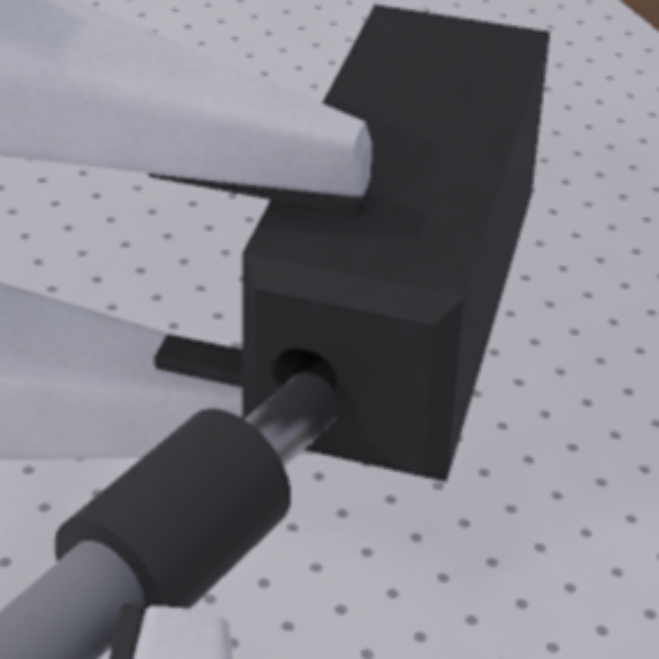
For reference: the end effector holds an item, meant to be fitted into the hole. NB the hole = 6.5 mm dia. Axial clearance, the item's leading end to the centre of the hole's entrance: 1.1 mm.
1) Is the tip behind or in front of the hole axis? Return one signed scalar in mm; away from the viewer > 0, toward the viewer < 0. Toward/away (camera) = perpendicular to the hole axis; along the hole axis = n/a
+1.0
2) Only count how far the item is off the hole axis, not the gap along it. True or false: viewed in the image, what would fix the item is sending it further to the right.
False
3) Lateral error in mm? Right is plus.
1.9 mm
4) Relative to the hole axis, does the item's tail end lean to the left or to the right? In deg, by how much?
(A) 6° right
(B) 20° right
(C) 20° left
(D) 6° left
C
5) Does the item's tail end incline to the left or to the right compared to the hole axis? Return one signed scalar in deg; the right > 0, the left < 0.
-20
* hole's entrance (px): (304, 375)
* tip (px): (316, 397)
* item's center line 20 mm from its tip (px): (187, 512)
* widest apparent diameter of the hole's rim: 66 px
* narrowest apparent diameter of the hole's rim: 47 px
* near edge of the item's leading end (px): (323, 377)
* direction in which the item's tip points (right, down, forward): [0.59, -0.38, 0.71]
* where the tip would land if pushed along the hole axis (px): (319, 389)
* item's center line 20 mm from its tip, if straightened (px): (254, 545)
